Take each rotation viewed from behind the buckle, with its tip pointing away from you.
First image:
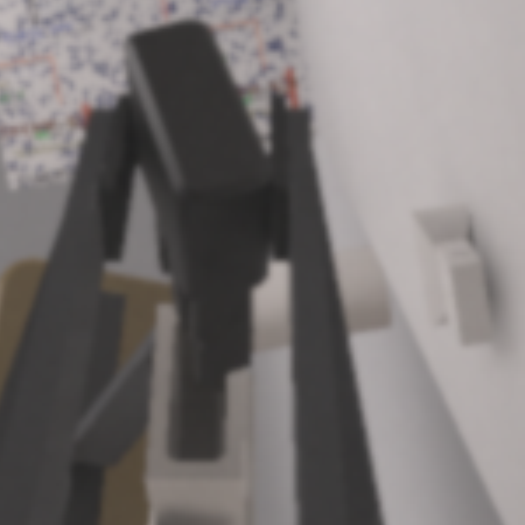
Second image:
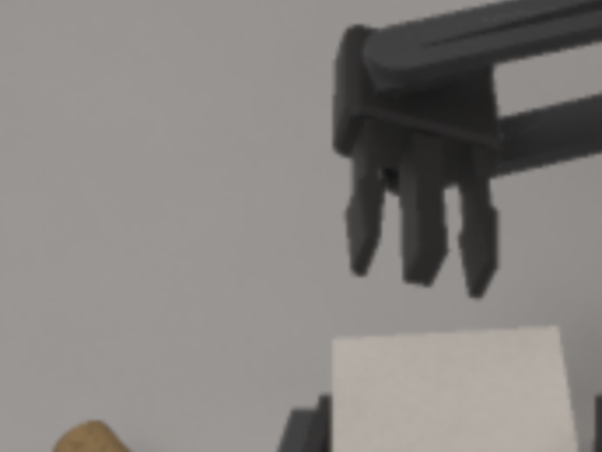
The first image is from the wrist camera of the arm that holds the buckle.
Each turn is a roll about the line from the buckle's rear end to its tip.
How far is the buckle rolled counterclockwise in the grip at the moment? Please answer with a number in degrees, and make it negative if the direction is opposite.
+20
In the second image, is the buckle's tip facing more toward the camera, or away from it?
Toward
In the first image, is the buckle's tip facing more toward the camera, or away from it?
Away
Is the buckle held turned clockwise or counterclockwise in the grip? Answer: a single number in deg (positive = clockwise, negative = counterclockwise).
-20
